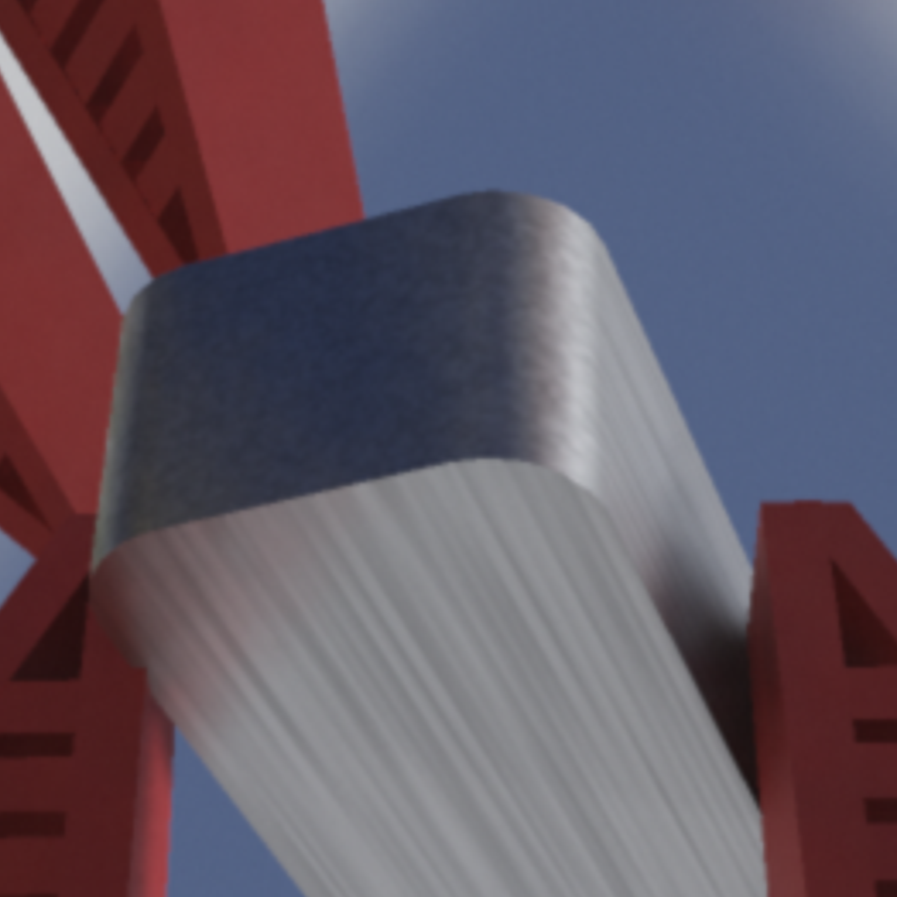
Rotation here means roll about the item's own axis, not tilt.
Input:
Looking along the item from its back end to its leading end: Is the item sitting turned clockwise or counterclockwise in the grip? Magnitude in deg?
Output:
20° counterclockwise
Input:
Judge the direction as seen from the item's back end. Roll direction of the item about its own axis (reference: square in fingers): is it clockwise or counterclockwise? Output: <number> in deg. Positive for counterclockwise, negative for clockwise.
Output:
20
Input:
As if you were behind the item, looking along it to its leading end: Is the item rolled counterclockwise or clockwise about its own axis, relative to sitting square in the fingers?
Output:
Counterclockwise
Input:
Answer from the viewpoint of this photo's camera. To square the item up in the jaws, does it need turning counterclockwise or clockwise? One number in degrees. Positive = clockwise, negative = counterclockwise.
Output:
20
